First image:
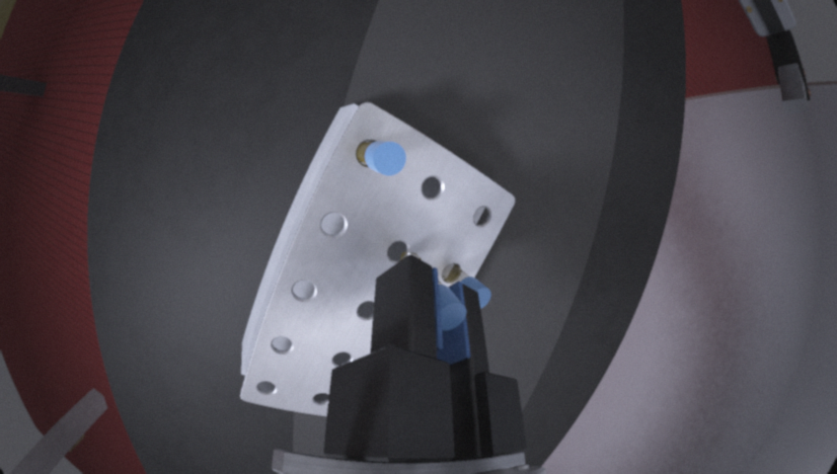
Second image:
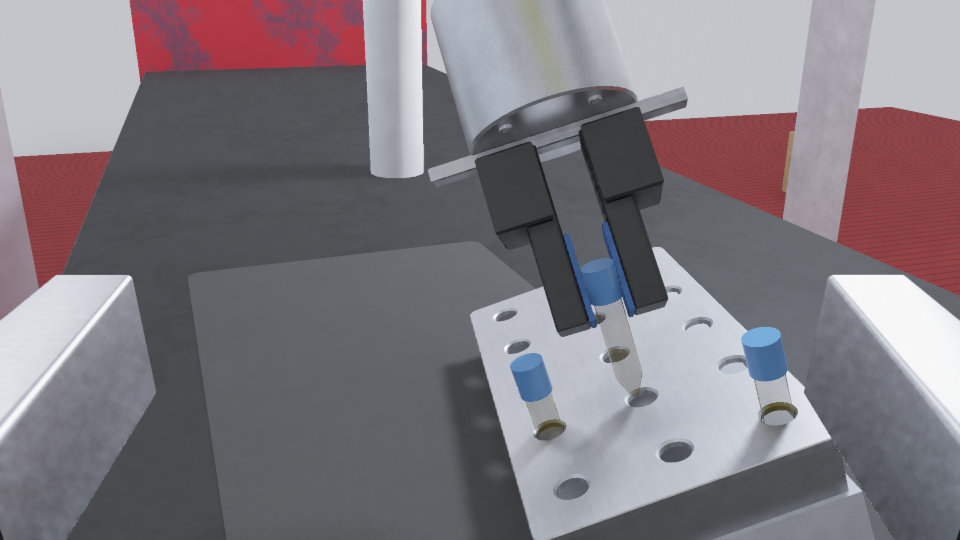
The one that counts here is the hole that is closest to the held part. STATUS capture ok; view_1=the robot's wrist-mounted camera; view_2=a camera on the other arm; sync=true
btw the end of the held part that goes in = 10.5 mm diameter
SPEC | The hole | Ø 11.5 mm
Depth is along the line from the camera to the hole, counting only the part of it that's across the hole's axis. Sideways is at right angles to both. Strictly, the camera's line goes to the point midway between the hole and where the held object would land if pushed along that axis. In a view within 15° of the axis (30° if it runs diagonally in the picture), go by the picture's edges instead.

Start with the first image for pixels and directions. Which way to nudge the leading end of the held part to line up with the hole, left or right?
Left

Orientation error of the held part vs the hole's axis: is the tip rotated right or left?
Right

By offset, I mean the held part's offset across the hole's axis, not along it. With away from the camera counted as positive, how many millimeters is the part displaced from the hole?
1.9 mm

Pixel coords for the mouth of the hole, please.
[398, 252]

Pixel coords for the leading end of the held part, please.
[404, 253]

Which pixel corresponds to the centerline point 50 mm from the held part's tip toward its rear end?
[444, 308]

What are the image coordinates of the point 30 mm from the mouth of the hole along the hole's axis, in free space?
[421, 277]

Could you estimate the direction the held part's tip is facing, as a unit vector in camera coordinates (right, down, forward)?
[-0.34, -0.36, 0.87]

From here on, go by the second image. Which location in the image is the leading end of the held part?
[635, 395]

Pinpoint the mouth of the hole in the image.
[641, 397]

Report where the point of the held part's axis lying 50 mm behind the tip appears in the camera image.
[600, 279]

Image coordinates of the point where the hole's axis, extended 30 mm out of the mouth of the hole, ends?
[622, 331]

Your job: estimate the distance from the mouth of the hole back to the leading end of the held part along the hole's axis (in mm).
1.8 mm

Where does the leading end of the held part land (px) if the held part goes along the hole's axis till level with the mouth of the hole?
[636, 399]

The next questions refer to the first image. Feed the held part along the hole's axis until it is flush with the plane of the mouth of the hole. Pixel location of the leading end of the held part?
[402, 252]
